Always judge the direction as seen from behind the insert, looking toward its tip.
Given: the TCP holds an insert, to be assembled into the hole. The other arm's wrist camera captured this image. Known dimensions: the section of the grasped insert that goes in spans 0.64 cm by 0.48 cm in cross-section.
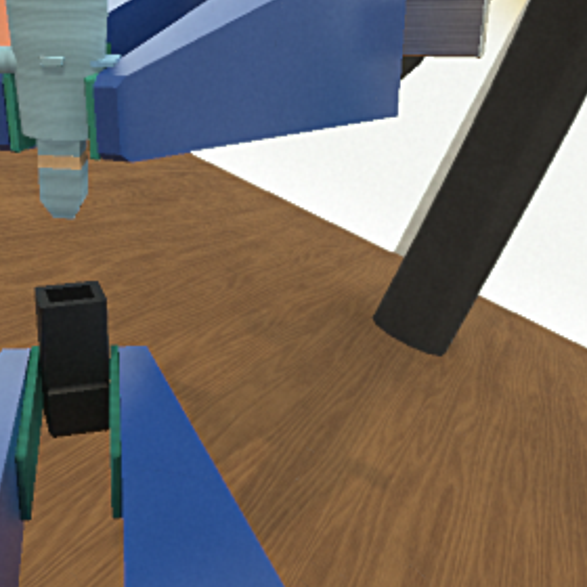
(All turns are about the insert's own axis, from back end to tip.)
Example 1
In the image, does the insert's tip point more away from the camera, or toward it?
Away
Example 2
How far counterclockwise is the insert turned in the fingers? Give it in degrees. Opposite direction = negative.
18
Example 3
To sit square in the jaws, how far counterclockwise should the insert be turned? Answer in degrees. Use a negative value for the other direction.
-18
